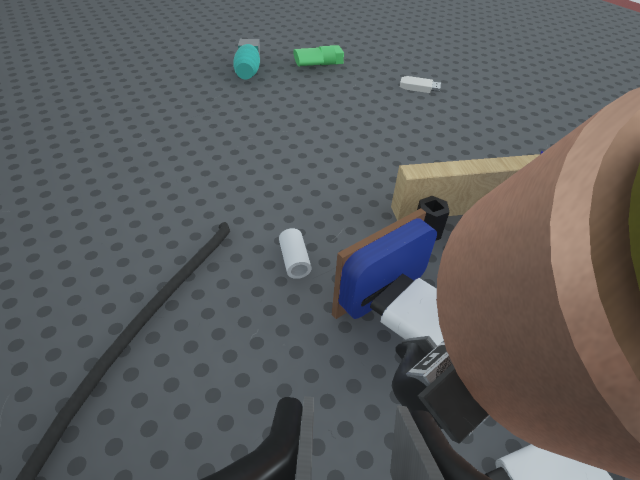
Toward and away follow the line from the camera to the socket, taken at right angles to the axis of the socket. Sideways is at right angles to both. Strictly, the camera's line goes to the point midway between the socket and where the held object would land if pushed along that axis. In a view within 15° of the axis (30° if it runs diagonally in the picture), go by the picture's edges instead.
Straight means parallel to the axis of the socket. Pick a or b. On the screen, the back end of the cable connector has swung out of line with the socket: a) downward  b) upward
b
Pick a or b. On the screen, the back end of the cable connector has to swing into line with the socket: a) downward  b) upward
a
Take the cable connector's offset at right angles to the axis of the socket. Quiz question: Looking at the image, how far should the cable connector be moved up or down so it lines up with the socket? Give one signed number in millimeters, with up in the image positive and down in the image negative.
-1.3 mm
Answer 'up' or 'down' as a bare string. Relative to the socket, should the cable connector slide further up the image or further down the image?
down
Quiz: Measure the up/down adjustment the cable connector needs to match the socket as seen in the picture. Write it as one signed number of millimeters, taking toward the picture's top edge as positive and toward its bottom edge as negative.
-1.3 mm
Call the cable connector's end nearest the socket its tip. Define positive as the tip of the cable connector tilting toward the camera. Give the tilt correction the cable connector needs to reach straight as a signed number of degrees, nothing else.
-8
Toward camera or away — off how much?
6.1 mm toward the camera.
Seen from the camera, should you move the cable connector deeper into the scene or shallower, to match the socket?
Deeper
